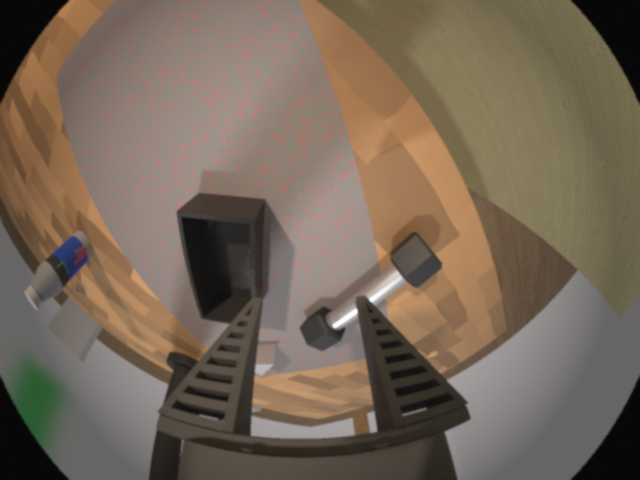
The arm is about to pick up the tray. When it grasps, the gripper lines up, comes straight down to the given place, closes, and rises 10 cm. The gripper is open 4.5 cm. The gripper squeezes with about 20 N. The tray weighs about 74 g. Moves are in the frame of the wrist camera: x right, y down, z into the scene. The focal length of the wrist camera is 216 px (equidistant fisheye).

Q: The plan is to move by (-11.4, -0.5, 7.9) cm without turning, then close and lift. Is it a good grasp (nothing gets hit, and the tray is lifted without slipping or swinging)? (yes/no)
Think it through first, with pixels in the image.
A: Open fingertips: (174, 264) and (213, 265)
Their height above the table: 3.0 cm
Way in: clear.
The fingers overlap it by 1.1 cm from their tips.
Width at the pads: 0.4 cm
Once gripped, the pads press on it head-on.
Weight: about 74 g
Center of mass: (228, 263), 3.1 cm horizontally from the middle of where it's gripped
The pads can hold that.
Answer: yes

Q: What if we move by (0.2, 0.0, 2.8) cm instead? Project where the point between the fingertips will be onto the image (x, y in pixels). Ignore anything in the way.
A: (314, 288)

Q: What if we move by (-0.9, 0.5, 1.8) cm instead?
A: (294, 300)

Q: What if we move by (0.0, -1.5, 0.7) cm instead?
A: (309, 268)

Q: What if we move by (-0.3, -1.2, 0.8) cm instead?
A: (303, 272)
